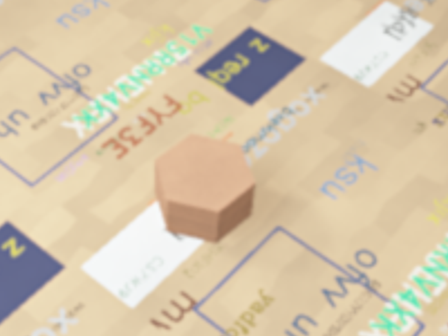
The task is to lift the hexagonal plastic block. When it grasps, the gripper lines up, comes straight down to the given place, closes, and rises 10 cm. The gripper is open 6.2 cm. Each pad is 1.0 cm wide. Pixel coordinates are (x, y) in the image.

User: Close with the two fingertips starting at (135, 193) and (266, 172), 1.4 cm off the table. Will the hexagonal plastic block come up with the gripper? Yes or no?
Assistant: Yes
